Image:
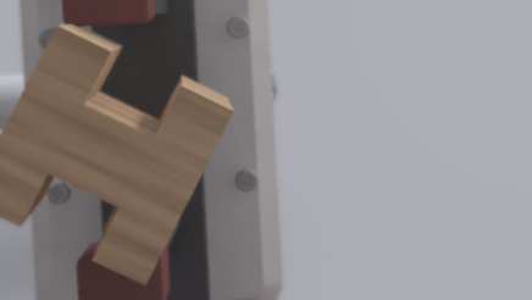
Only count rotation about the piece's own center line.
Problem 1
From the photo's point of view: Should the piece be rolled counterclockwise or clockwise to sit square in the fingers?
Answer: counterclockwise

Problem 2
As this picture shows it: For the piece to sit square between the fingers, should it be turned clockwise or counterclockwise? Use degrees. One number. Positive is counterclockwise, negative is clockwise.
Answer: 30
